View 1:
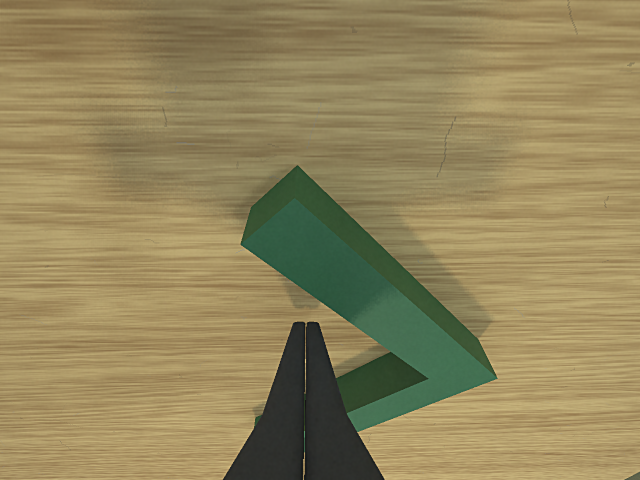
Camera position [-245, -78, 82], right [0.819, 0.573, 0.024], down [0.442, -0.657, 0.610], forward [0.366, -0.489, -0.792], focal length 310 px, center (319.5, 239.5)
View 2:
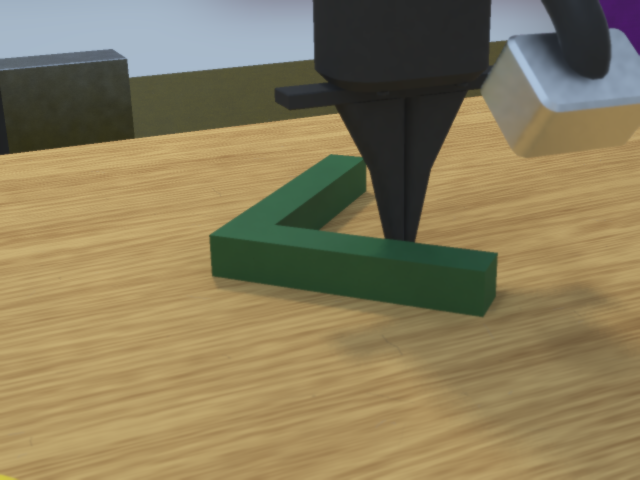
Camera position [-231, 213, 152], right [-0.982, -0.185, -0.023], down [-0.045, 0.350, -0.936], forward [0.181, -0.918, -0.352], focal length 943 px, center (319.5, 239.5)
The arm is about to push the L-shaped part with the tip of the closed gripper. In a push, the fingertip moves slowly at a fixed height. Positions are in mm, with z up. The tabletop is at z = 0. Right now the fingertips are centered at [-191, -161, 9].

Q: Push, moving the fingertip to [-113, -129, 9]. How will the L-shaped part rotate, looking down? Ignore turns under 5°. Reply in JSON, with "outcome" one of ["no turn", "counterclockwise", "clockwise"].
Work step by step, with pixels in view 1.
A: The push goes from [305, 329] to [502, 353].
In view 1, it goes mostly right.
The center of mass is at [360, 364].
The push's line passes above the center of mass.
Pushing right, above the center of mass, turns it clockwise.
Answer: {"outcome": "clockwise"}
